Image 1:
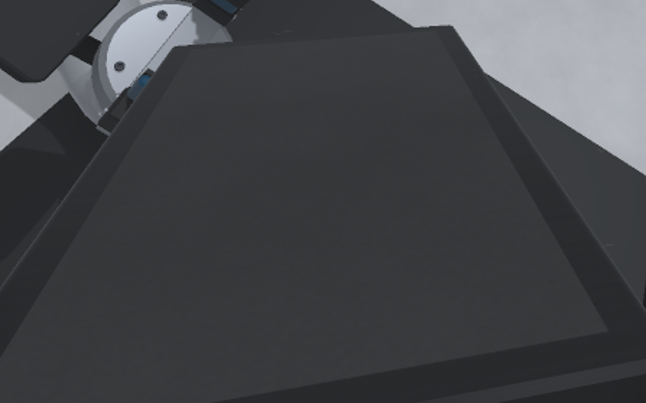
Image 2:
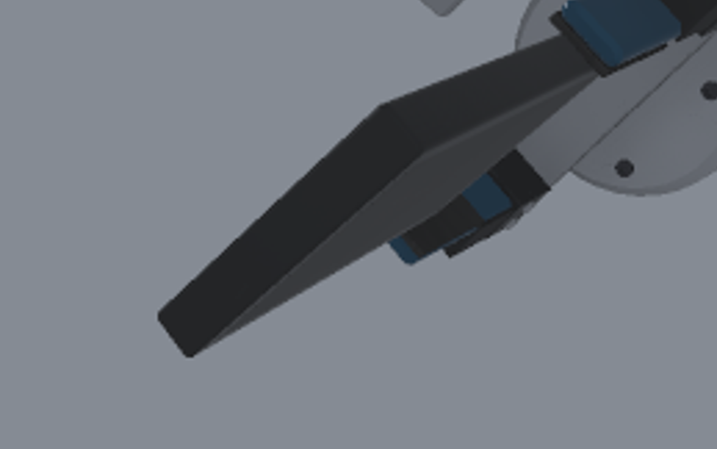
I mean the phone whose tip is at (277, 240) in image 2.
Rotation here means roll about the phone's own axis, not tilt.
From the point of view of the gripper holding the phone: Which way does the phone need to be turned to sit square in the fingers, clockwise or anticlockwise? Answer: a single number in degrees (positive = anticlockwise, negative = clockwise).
-3

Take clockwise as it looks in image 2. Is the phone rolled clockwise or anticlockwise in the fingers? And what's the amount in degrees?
3 deg clockwise
